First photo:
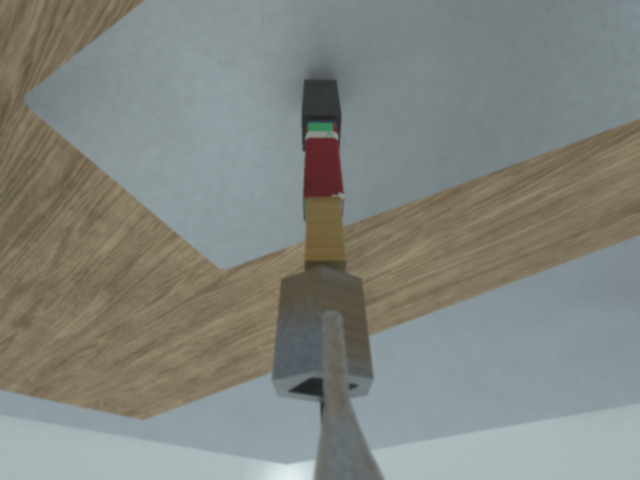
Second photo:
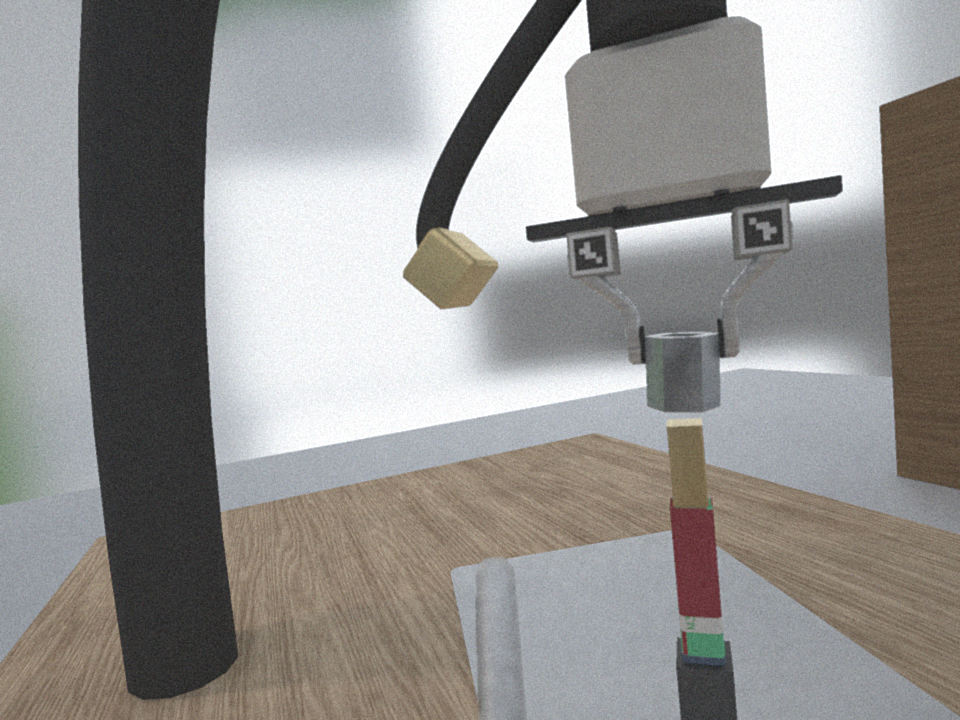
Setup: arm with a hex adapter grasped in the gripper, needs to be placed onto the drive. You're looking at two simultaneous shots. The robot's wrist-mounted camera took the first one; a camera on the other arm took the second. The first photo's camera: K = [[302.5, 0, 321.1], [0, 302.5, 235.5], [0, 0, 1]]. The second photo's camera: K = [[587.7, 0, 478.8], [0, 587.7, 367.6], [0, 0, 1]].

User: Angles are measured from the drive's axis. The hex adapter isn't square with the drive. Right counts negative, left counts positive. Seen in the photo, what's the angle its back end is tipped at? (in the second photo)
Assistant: -3°
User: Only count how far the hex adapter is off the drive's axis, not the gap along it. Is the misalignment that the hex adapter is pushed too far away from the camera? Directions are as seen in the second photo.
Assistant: No
